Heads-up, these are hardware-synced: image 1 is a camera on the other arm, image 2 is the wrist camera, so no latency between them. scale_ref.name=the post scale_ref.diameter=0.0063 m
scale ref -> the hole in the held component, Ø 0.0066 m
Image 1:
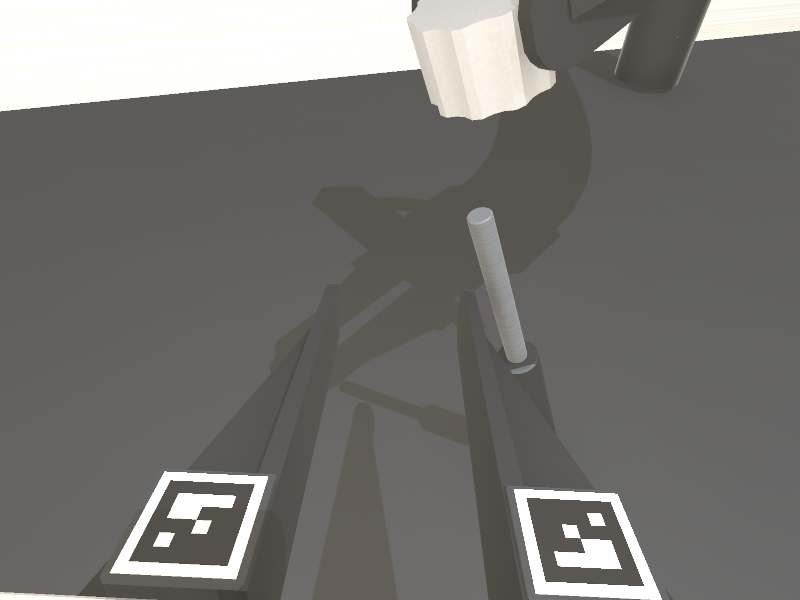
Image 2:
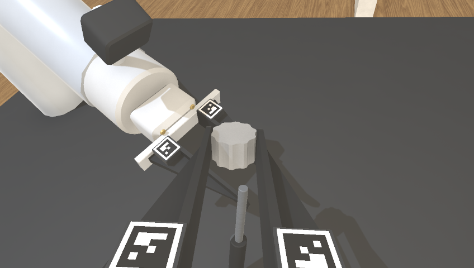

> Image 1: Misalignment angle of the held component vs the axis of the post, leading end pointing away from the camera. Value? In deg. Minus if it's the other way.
4

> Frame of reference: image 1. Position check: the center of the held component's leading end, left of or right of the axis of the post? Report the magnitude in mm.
right, 8.9 mm

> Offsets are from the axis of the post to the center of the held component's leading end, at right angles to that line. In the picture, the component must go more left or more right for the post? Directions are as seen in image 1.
More left

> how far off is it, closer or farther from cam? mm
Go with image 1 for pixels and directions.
closer, 2.1 mm

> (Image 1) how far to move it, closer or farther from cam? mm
farther, 2.1 mm
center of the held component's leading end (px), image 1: (493,82)
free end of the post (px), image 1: (479,214)
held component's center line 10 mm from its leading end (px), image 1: (482,28)
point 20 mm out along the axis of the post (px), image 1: (458,138)
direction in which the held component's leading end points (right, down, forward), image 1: [0.32, 0.63, 0.71]
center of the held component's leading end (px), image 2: (233,156)
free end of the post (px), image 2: (243,187)
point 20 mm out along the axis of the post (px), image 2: (245,163)
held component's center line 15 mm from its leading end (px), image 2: (233,133)
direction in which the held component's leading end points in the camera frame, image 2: [0.00, 0.86, 0.51]
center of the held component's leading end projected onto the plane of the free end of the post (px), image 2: (231,193)
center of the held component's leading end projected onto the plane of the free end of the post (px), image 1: (518,209)

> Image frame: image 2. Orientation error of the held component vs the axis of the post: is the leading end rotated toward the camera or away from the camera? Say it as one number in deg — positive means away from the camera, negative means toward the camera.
-2

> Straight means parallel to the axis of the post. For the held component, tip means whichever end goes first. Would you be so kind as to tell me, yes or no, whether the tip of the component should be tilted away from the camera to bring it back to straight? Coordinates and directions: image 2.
Yes

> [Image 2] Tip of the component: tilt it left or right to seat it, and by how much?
Left by 3°
